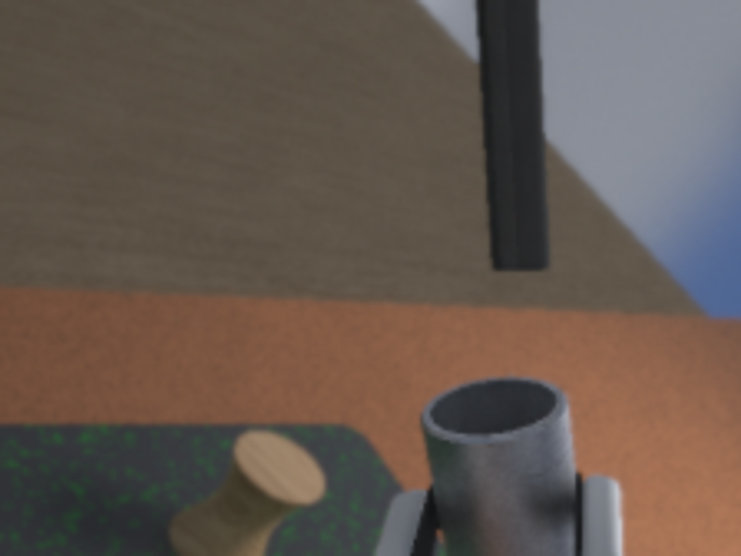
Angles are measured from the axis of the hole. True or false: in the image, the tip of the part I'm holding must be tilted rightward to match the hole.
True
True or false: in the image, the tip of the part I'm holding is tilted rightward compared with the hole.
False
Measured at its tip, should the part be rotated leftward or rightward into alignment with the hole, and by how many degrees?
Rightward, 4°
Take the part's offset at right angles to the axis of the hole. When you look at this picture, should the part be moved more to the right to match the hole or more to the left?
left
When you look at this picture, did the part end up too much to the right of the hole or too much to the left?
right
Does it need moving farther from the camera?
Yes.
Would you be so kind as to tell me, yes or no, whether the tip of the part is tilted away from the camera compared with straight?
No
